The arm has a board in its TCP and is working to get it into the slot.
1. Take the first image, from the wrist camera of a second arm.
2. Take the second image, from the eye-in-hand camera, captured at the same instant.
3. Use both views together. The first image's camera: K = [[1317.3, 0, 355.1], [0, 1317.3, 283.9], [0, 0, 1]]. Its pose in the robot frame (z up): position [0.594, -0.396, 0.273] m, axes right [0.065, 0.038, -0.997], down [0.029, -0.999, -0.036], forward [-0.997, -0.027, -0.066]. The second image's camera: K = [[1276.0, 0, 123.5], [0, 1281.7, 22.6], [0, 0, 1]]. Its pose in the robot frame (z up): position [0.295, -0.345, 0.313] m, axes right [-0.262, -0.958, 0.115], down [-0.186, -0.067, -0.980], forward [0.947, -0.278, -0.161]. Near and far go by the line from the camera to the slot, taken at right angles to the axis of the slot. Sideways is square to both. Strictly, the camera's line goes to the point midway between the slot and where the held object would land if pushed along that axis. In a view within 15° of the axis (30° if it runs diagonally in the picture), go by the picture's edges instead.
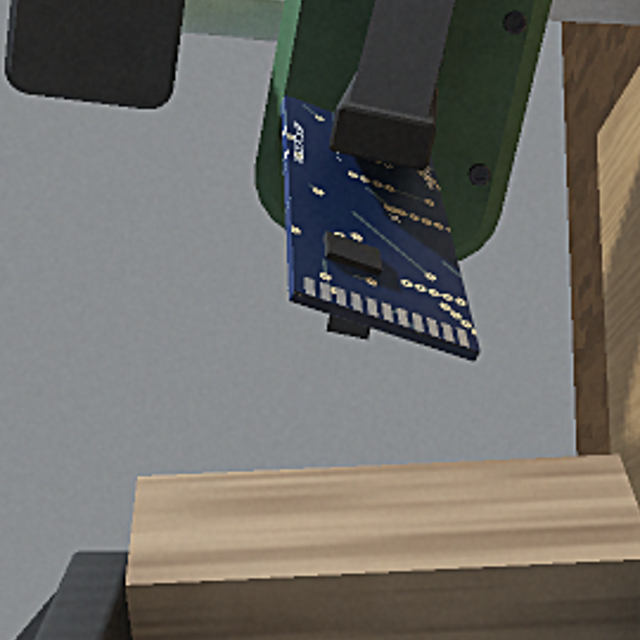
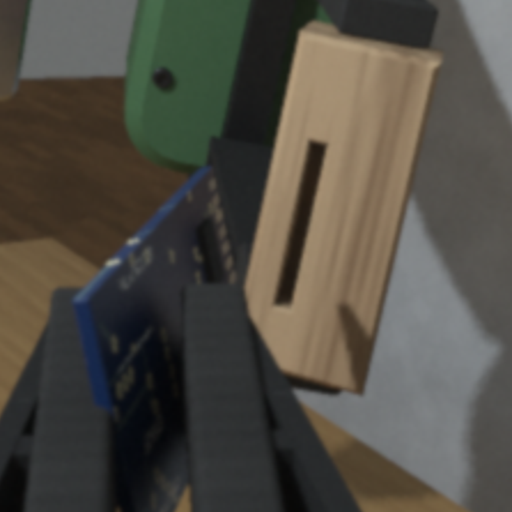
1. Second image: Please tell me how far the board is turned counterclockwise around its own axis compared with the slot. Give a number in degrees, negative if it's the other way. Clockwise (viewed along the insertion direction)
24
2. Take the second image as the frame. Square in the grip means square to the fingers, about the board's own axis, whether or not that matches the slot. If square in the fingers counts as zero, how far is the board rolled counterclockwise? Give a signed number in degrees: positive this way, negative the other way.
11
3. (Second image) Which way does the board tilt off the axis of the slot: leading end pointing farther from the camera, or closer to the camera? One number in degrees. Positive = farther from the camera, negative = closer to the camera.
0
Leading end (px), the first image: (386, 328)
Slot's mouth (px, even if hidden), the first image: (404, 502)
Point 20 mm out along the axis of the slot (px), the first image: (388, 388)
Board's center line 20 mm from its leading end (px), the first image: (373, 241)
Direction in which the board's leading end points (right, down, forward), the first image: [0.06, 0.53, -0.84]
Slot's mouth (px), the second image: (300, 226)
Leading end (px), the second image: (226, 259)
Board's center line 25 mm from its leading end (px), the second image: (184, 322)
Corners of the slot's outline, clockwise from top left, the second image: (310, 141), (327, 145), (290, 310), (274, 306)
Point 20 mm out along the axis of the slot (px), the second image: (280, 266)
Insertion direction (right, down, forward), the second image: [0.26, -0.10, 0.96]
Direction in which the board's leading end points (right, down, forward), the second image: [0.26, -0.10, 0.96]
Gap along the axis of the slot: 23.0 mm
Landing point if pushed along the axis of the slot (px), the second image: (255, 215)
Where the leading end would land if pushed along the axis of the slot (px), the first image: (405, 454)
